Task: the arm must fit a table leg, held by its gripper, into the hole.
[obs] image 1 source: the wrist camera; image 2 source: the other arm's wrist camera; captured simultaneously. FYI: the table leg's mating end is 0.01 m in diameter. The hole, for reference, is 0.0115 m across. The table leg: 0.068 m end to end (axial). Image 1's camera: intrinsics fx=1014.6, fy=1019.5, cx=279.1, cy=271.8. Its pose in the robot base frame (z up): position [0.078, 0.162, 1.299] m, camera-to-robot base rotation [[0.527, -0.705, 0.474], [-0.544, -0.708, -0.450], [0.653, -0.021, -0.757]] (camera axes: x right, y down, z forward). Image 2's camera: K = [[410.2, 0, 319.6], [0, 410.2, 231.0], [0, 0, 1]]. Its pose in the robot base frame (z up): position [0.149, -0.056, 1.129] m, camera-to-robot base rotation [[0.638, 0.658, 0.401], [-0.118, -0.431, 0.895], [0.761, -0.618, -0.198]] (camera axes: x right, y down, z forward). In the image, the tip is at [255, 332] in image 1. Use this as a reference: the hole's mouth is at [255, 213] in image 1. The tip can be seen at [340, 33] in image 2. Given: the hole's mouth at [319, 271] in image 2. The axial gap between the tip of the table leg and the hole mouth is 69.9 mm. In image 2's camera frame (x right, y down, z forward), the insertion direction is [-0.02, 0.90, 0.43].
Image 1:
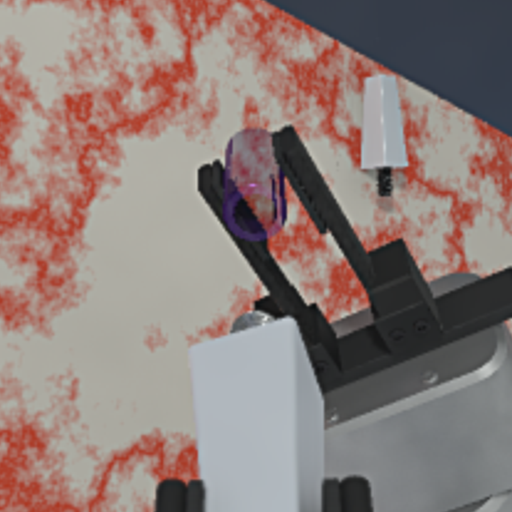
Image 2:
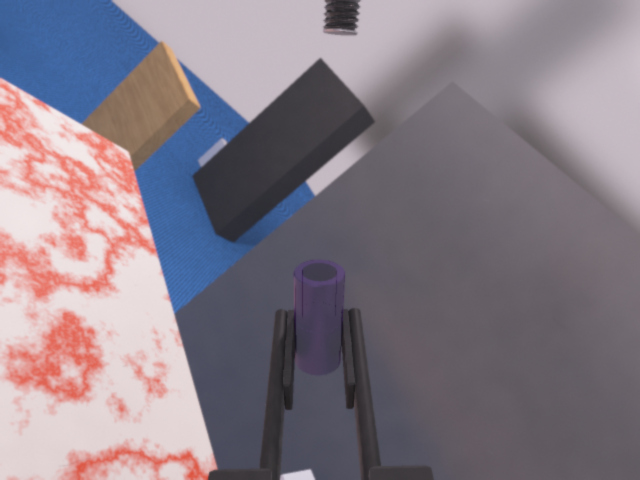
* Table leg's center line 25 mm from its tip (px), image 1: [258, 402]
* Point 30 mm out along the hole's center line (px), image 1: [256, 274]
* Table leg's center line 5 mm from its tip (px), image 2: [341, 13]
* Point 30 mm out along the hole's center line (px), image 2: [321, 184]
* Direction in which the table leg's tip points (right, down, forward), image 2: [-0.07, 0.93, 0.36]
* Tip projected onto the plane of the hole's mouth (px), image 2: [332, 256]
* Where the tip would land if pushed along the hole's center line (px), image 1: [252, 174]

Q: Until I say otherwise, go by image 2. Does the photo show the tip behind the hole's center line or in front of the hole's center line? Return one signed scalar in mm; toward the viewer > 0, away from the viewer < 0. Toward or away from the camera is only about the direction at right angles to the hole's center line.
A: -10.4

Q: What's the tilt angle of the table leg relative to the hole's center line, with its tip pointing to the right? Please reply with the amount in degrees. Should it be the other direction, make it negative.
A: -3.1

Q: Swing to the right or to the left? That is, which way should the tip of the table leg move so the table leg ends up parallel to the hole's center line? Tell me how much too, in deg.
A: Right, 3.1°

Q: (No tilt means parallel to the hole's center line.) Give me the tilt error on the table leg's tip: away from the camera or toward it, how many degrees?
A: Toward the camera, 4.8°

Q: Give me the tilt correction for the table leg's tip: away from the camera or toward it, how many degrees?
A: Away from the camera, 4.8°

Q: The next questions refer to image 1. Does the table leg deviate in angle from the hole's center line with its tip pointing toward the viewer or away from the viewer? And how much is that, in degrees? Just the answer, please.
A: Away, 5.7°

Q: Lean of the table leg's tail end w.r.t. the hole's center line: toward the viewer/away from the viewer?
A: Toward

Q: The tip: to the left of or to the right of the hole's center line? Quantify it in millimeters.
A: Left, 0.5 mm
